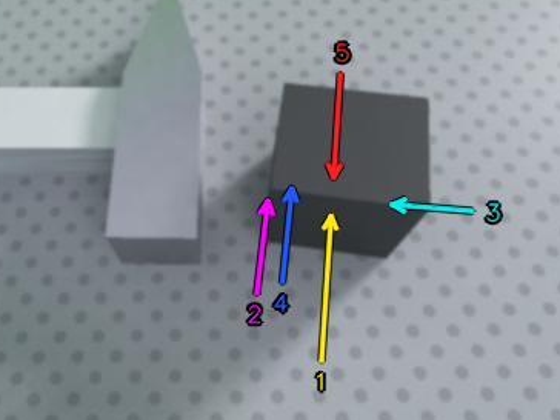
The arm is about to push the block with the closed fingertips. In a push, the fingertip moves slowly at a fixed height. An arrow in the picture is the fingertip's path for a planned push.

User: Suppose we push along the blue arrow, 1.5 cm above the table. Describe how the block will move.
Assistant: It slides, and turns clockwise by about 30° (seen from above).
